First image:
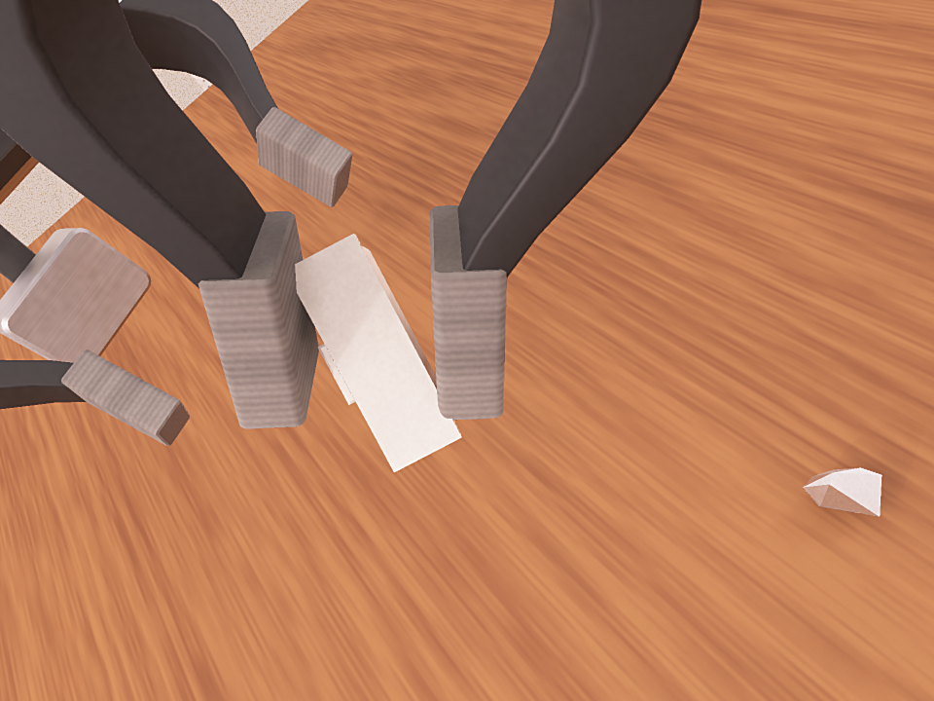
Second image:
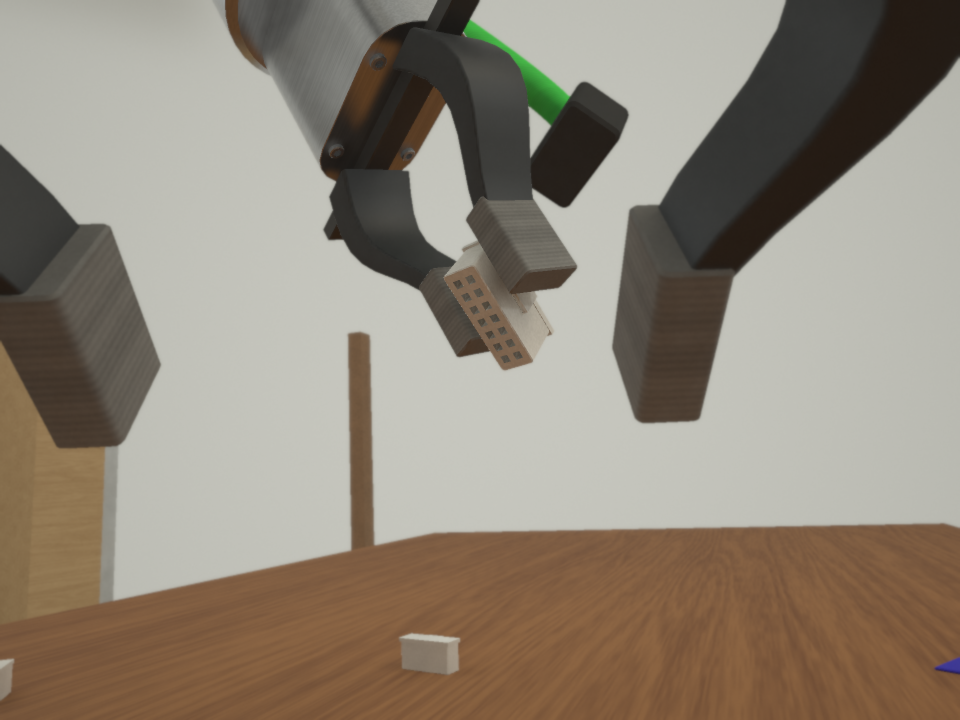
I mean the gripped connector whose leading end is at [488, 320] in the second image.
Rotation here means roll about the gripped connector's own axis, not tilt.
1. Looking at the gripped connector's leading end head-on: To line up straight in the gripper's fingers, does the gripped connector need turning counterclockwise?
Yes

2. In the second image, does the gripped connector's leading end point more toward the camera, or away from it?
Toward

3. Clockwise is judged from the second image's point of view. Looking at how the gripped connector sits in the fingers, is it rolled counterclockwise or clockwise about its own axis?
Clockwise

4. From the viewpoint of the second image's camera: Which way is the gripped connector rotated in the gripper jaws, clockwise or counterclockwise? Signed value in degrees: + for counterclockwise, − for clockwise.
-25.3

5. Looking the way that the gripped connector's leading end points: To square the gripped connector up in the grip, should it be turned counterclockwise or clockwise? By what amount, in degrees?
Clockwise, 25.3°
